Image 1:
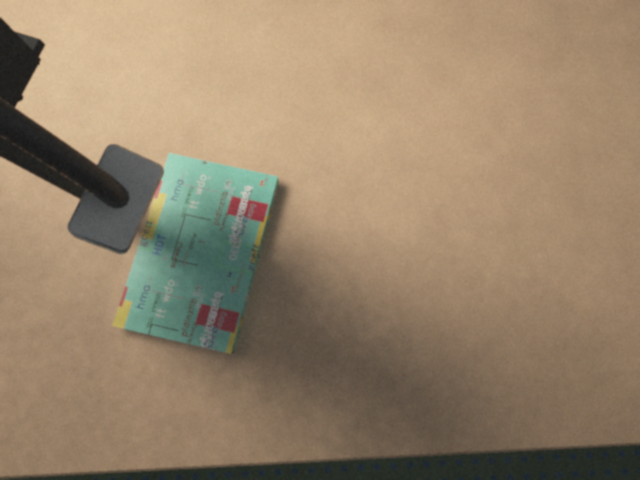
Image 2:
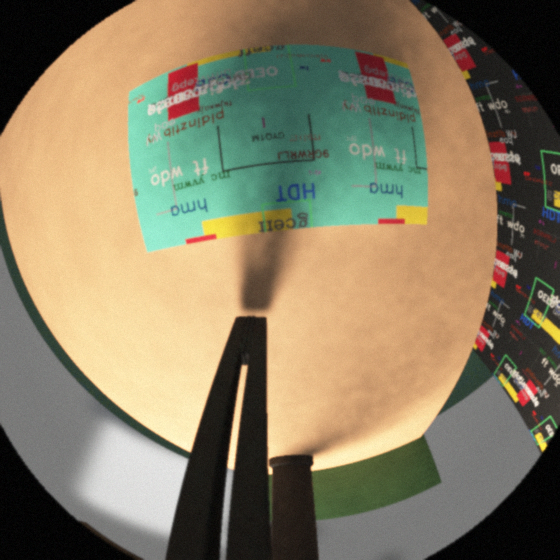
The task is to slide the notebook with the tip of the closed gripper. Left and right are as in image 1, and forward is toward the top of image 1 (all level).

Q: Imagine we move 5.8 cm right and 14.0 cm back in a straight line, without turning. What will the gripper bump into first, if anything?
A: The notebook
